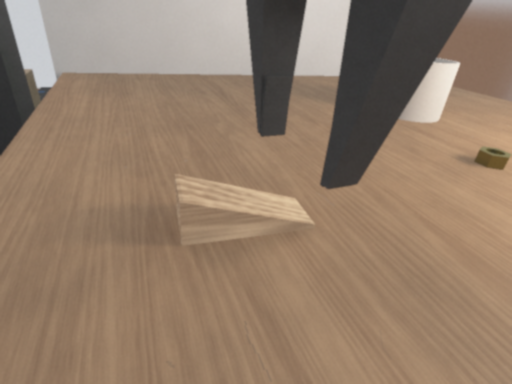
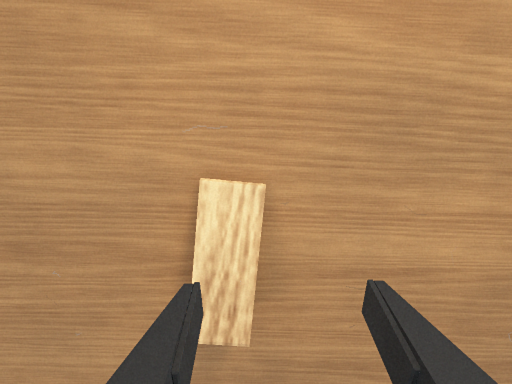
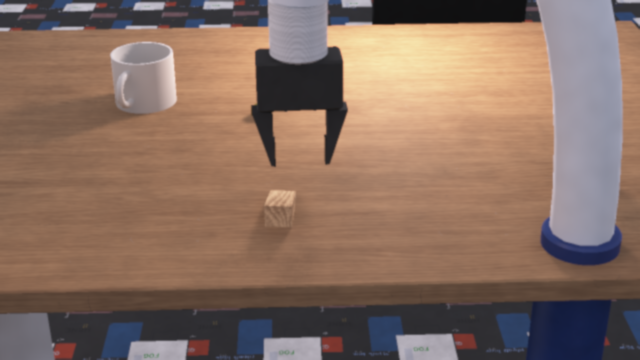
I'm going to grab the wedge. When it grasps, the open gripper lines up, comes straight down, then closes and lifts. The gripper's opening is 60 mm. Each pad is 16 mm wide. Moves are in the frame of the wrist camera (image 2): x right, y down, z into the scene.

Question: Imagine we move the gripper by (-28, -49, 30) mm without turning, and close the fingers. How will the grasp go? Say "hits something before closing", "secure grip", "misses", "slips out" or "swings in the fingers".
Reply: misses
